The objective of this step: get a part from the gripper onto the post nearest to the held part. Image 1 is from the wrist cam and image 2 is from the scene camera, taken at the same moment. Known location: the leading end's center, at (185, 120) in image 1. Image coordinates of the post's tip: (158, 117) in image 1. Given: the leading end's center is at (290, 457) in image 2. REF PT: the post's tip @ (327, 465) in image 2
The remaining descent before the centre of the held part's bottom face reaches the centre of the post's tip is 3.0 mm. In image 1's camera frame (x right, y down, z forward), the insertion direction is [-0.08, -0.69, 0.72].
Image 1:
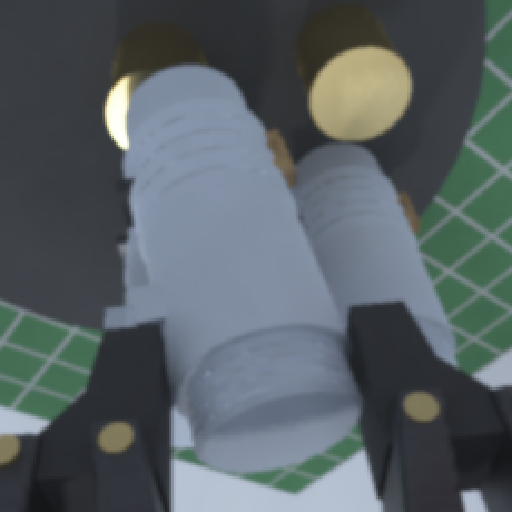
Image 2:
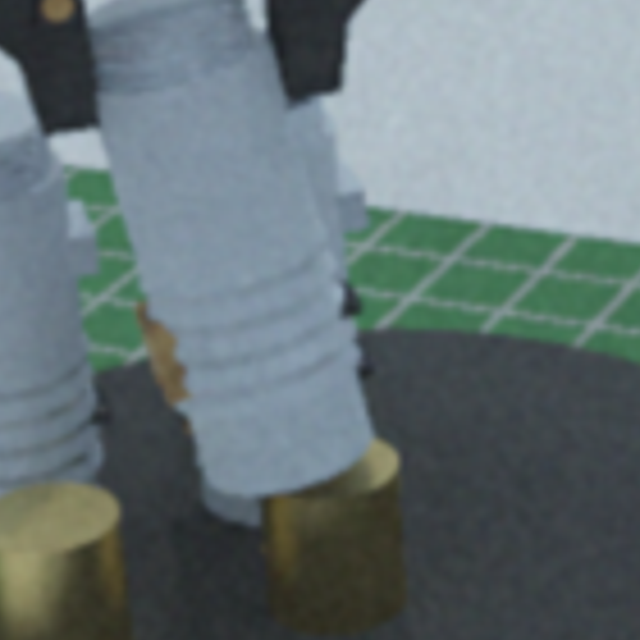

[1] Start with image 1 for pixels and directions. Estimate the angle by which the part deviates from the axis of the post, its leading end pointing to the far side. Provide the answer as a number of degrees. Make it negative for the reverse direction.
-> -5.9
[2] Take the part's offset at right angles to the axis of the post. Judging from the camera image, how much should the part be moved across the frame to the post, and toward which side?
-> 6.2 mm toward the left
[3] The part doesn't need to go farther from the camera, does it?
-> Yes, it does.
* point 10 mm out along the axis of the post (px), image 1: (158, 139)
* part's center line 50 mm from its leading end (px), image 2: (213, 188)
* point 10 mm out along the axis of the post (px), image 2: (322, 414)
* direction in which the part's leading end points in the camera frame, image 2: [0.23, 0.89, 0.38]
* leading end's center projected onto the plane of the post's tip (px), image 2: (291, 472)
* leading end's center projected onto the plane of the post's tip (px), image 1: (184, 114)
